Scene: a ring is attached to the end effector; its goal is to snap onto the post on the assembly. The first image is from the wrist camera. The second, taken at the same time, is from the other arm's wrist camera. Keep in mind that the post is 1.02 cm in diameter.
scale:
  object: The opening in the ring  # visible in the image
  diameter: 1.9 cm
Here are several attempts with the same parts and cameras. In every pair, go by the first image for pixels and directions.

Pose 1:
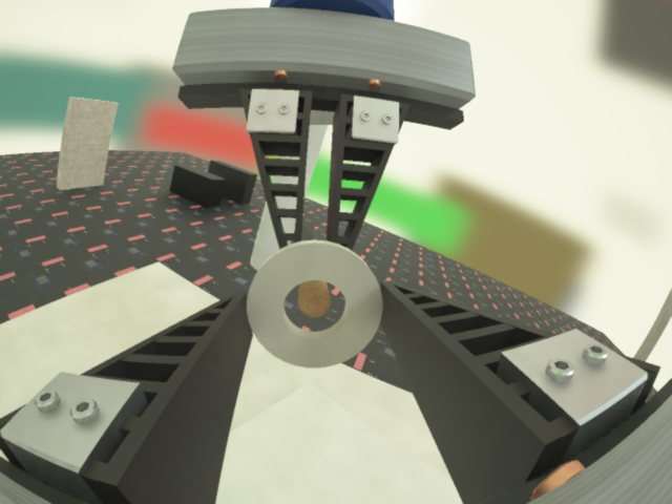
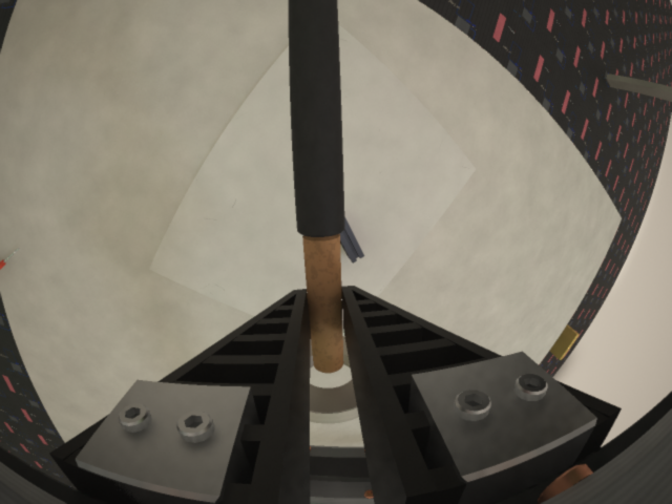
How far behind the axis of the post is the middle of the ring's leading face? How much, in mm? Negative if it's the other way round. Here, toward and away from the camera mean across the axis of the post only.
-0.3
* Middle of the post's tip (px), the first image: [314, 303]
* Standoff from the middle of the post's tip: 1.0 mm

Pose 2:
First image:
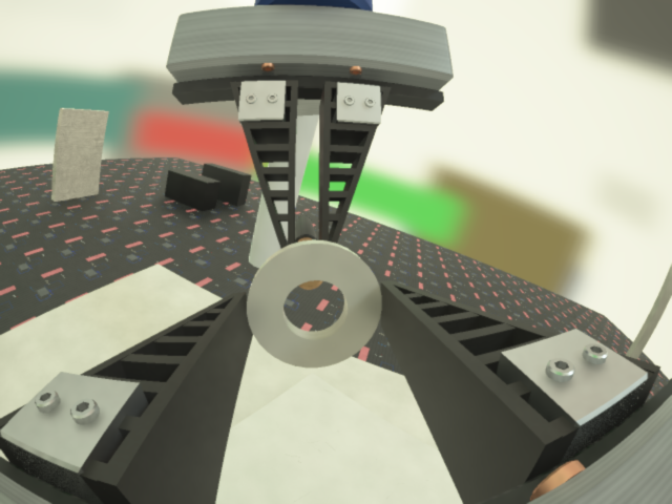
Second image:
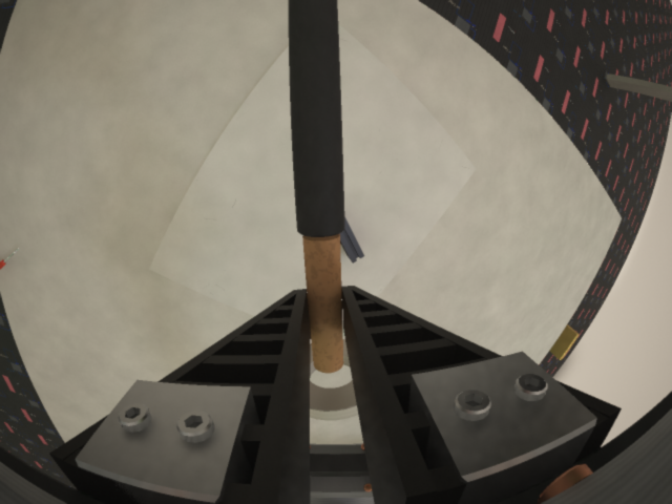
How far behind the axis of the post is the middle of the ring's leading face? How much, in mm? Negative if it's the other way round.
6.6
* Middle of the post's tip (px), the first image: [309, 276]
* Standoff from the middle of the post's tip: 8.2 mm
